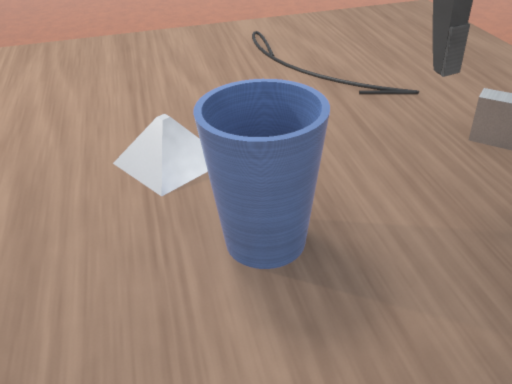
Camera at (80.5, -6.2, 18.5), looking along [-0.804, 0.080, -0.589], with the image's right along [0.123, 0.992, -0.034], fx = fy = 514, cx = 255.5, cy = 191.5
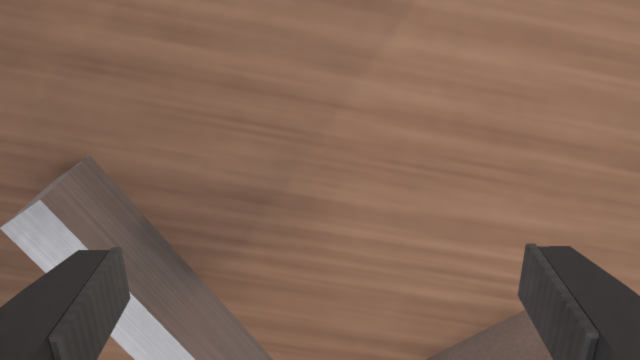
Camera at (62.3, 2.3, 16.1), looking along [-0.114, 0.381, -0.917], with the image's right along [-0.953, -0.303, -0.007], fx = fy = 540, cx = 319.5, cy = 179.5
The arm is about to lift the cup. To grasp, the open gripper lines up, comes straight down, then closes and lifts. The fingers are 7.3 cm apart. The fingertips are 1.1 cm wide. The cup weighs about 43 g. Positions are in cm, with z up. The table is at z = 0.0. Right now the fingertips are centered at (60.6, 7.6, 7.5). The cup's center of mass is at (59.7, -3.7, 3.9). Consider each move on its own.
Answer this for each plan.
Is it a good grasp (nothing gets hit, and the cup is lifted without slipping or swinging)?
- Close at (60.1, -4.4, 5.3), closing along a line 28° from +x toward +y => Yes
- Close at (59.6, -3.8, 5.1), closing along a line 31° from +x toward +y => Yes
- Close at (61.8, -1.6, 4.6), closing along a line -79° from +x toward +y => No
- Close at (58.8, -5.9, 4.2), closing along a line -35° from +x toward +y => No
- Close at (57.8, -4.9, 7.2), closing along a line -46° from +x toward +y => No
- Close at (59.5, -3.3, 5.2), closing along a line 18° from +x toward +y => Yes
